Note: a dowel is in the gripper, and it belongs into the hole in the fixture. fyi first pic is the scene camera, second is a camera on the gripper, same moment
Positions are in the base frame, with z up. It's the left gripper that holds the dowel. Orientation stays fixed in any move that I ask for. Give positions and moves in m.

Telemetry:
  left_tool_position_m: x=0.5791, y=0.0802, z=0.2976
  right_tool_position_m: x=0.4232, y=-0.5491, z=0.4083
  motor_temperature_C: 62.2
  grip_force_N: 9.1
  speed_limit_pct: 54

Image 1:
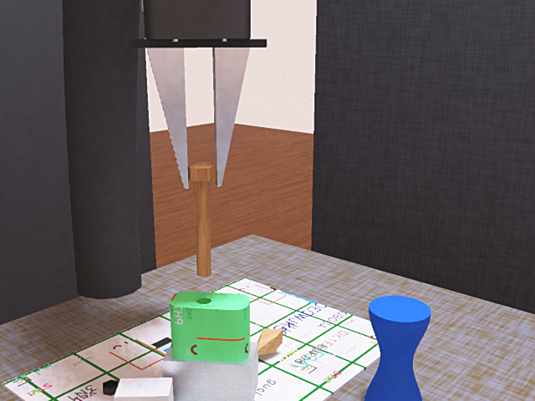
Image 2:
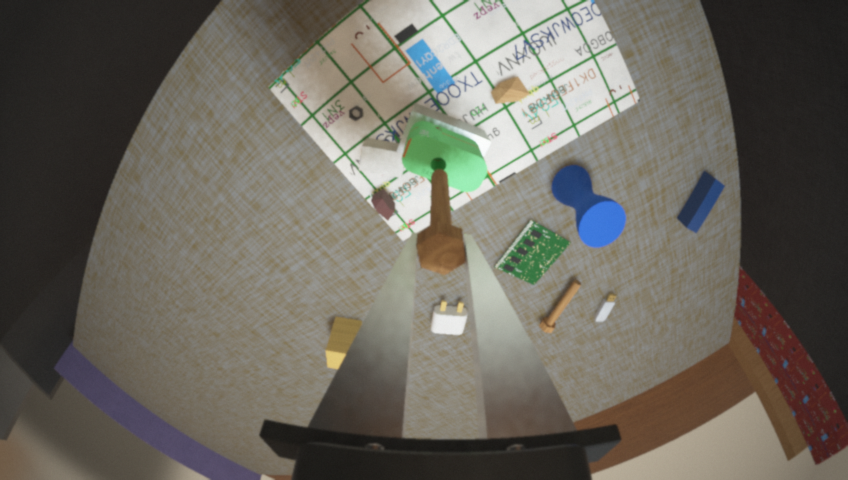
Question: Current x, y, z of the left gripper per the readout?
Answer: x=0.5791, y=0.0802, z=0.2976
